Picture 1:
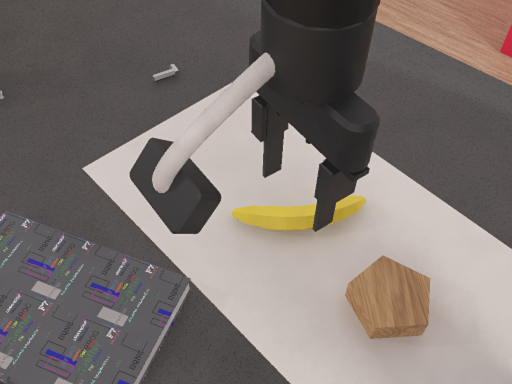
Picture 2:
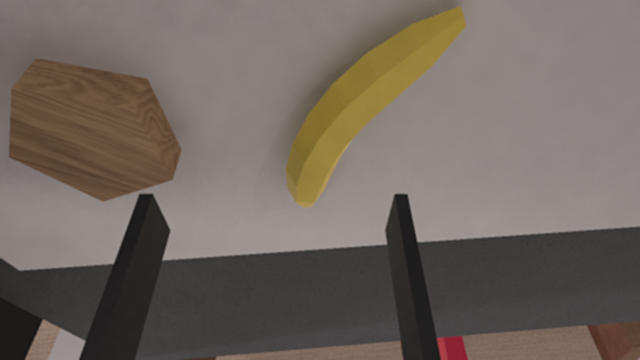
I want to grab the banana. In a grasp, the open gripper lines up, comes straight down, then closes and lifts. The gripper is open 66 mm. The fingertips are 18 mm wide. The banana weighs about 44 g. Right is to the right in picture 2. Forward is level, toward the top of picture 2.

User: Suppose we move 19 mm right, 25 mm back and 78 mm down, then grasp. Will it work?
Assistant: Yes.

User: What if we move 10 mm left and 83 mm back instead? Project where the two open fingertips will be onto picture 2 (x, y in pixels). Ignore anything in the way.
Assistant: [196, 320] and [343, 319]

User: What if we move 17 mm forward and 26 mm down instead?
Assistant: [167, 107] and [385, 108]

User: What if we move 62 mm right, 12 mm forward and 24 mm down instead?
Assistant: [373, 122] and [583, 123]

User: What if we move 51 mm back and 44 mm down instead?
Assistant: [219, 198] and [362, 199]

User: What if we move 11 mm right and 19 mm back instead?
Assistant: [213, 244] and [414, 244]

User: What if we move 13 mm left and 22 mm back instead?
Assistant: [143, 250] and [341, 249]
